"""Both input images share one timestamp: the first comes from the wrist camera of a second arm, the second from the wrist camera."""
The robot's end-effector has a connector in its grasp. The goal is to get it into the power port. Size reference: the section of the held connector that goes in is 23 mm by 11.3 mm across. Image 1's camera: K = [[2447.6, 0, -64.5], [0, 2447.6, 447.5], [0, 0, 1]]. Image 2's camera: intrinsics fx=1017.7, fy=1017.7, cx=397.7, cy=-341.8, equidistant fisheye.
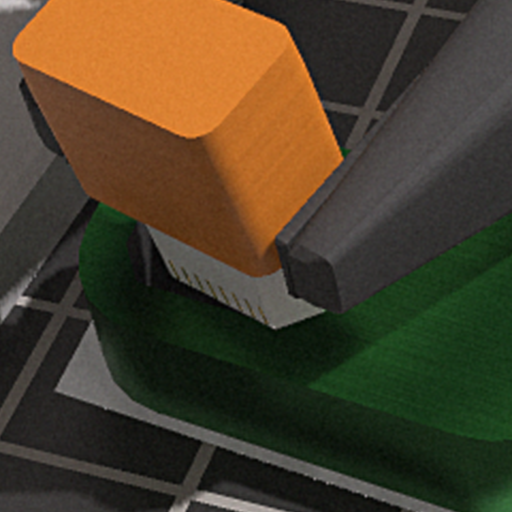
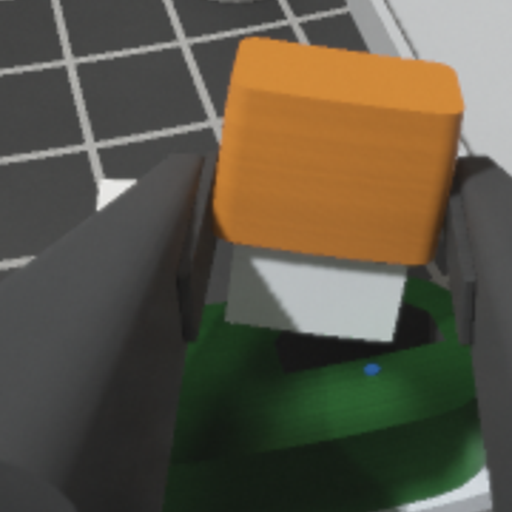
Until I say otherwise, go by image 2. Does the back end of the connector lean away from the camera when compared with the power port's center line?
Yes
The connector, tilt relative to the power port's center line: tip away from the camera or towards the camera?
Towards
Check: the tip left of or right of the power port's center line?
Left
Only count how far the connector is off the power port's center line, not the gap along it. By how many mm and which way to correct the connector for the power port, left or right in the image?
6 mm right
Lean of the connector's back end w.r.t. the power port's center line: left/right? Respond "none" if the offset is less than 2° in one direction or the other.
Right
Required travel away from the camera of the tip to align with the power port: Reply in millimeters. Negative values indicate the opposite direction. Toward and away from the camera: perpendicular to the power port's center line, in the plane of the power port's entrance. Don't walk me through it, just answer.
-1
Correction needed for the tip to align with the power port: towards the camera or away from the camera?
Towards
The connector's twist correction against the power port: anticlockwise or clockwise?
The twist correction is anticlockwise.
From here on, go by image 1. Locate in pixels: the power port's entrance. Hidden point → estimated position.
[218, 262]
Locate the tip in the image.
[254, 268]
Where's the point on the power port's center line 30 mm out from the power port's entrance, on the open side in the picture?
[186, 108]
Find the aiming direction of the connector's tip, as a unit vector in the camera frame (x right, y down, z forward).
[0.38, 0.53, 0.76]
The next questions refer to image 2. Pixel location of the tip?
[309, 310]
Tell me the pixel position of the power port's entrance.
[355, 333]
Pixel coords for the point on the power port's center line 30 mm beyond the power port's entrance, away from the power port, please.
[345, 171]
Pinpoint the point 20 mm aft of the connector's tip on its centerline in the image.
[327, 200]
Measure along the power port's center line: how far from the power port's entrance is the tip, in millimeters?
5 mm
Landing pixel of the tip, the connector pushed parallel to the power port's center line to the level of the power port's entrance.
[311, 332]
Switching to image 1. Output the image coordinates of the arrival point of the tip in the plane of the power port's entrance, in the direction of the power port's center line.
[258, 289]
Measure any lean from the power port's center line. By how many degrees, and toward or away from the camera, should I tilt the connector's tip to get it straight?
5.9 degrees, away from the camera.
